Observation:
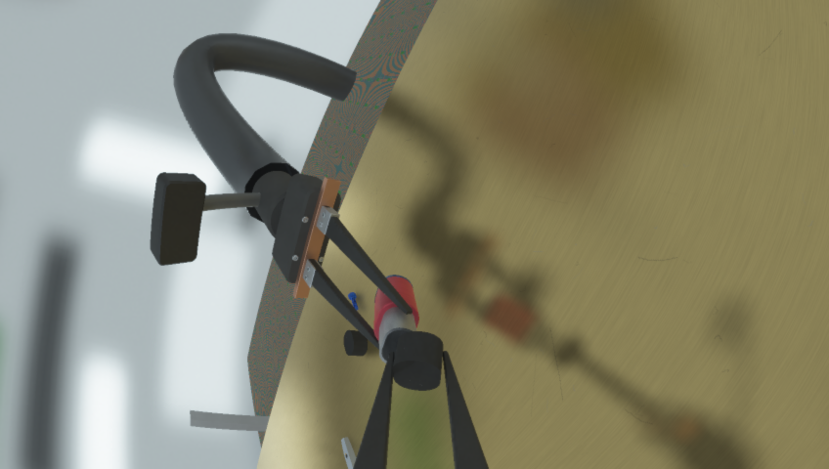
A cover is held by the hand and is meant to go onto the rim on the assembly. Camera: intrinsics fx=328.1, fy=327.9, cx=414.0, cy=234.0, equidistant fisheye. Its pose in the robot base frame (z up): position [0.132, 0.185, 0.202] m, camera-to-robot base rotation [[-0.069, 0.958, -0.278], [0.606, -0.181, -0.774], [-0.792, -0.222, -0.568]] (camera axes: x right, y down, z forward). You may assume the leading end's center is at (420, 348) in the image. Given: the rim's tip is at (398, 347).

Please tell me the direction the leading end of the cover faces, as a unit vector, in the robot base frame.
[-0.79, -0.45, -0.42]
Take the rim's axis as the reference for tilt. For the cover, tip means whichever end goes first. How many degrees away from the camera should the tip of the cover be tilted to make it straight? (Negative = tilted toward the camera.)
20°
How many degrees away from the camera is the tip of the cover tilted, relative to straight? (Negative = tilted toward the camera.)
-20°
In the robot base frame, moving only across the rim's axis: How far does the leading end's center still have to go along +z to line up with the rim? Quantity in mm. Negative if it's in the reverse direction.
7.3
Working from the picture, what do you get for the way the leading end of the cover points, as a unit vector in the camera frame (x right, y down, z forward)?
[0.12, -0.58, 0.81]
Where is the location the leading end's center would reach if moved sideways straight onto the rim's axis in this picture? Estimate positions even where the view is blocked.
(399, 355)
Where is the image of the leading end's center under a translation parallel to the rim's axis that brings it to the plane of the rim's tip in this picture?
(419, 340)
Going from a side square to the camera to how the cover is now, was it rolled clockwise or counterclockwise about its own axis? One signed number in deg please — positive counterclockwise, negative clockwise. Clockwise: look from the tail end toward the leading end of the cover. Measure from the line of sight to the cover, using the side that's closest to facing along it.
5
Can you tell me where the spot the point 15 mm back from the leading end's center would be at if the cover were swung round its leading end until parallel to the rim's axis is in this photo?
(424, 366)
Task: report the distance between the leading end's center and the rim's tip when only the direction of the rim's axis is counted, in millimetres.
7.4 mm
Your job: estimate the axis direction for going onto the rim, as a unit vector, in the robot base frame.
[-0.50, -0.76, -0.42]
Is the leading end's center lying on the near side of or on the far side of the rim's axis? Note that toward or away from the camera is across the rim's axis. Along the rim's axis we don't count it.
near side
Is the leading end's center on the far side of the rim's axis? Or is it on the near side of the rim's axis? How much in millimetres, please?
near side, 2.9 mm
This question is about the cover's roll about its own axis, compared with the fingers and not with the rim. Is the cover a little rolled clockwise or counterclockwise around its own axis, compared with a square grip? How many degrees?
counterclockwise, 1°
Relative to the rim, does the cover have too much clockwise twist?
No.
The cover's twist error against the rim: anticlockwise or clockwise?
The twist error is anticlockwise.
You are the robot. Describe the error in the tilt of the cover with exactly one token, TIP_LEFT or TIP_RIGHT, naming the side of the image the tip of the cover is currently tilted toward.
TIP_RIGHT
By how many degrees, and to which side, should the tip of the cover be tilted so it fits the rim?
14° to the left
